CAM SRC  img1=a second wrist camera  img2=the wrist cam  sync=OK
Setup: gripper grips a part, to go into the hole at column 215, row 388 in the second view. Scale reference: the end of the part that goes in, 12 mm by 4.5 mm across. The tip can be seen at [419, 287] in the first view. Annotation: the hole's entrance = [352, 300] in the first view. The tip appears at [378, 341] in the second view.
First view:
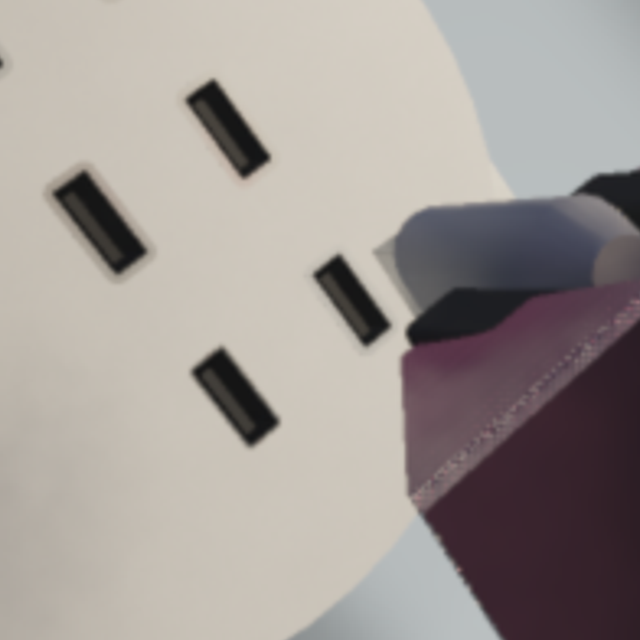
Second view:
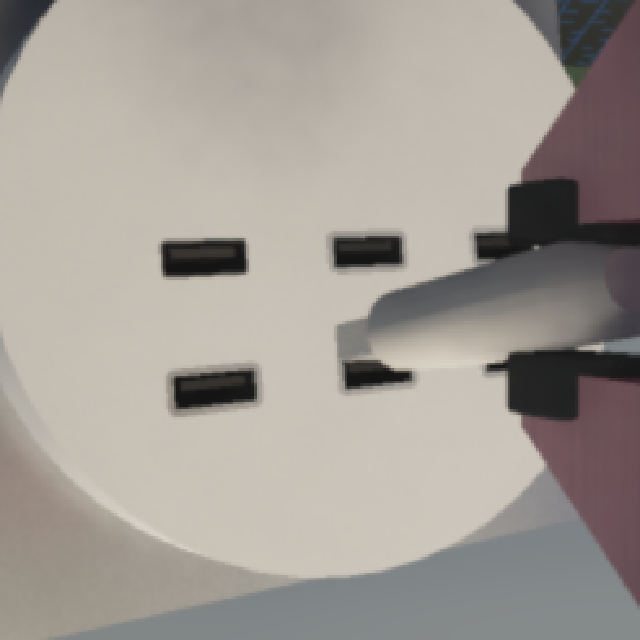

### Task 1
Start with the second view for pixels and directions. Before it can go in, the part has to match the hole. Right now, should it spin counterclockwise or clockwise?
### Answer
counterclockwise

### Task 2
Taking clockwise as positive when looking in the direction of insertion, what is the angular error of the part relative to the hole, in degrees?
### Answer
3°

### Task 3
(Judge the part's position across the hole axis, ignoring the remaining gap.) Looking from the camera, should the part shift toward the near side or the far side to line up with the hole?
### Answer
Near side

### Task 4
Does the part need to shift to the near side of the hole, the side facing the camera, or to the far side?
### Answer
near

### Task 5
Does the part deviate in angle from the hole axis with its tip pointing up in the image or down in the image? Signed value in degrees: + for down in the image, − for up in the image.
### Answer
5

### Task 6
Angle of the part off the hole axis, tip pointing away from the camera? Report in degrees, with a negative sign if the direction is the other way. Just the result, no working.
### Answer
-2

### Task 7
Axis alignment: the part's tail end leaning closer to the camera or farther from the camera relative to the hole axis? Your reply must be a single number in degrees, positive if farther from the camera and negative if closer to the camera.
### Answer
2

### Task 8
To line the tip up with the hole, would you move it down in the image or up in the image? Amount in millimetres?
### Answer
down, 5.6 mm

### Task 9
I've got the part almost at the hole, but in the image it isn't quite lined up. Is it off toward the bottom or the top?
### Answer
top
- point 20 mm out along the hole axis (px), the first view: [416, 305]
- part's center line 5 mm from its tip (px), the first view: [435, 288]
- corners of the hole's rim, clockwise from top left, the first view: [310, 274], [339, 251], [393, 326], [365, 349]
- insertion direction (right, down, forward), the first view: [-0.50, -0.01, 0.87]
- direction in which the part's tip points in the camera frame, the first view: [-0.41, -0.02, 0.91]
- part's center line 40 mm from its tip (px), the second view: [586, 294]
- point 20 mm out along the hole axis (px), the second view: [268, 389]
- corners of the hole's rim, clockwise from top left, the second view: [172, 376], [254, 368], [257, 400], [174, 410]
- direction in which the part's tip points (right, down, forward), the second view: [-0.62, 0.15, 0.77]
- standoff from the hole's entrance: 38.9 mm
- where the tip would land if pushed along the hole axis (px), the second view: [258, 350]
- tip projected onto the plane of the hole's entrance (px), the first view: [290, 281]

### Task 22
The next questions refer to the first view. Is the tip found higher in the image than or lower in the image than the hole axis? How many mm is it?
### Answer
higher, 2.0 mm

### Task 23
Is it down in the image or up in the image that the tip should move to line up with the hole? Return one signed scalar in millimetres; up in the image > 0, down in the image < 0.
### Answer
-2.0
